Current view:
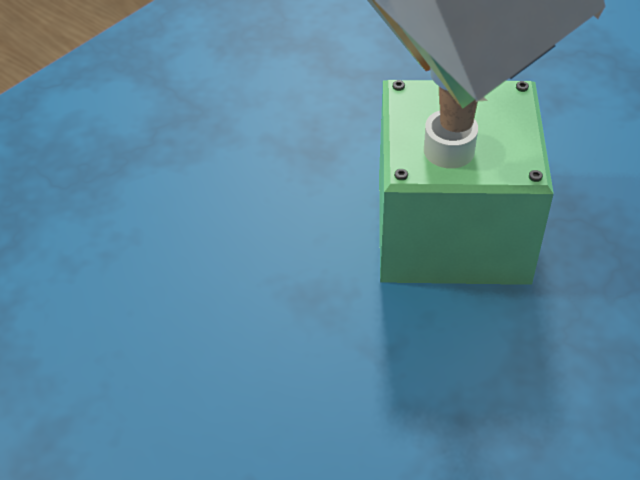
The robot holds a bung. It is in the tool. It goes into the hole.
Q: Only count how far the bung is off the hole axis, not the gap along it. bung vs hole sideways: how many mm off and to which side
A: 1.4 mm, right

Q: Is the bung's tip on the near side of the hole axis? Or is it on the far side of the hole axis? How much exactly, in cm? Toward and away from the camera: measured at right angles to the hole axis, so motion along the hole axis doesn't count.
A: Near side, 0.85 cm
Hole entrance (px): (451, 126)
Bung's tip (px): (456, 121)
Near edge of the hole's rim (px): (450, 140)
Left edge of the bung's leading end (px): (440, 120)
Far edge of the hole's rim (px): (453, 112)

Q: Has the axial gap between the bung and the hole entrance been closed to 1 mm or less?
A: No
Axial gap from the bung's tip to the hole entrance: 1.04 cm
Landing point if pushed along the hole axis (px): (454, 145)
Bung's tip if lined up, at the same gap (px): (454, 102)
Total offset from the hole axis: 0.86 cm
